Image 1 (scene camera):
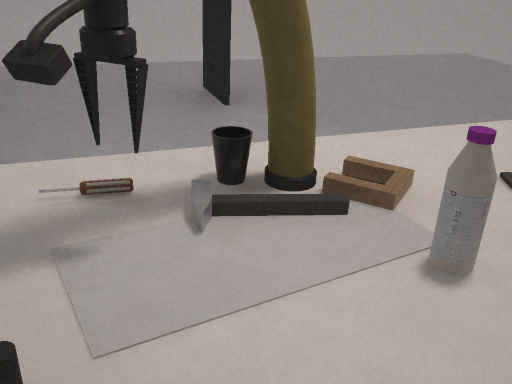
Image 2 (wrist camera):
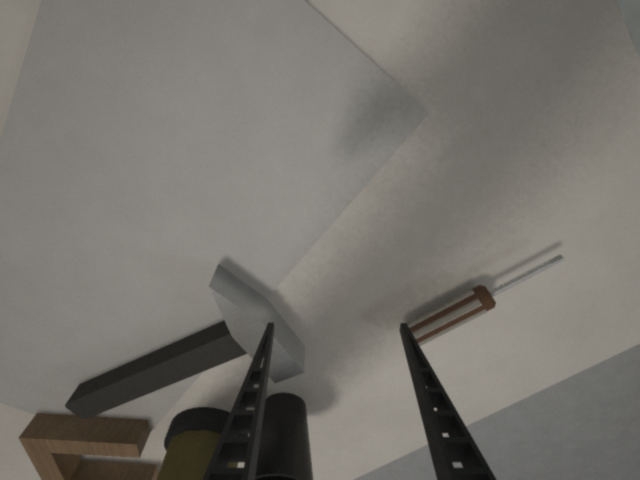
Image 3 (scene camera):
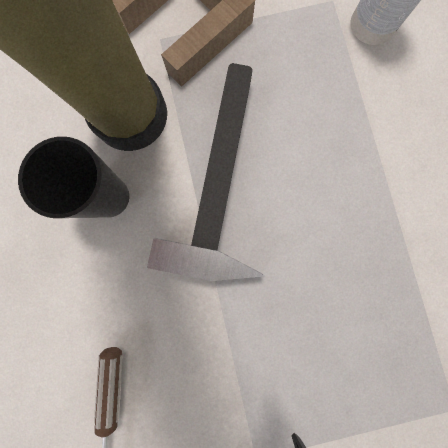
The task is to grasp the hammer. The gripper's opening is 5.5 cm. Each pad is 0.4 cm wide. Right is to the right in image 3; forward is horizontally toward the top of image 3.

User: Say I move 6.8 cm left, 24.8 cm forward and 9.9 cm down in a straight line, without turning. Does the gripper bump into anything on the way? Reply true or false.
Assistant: false
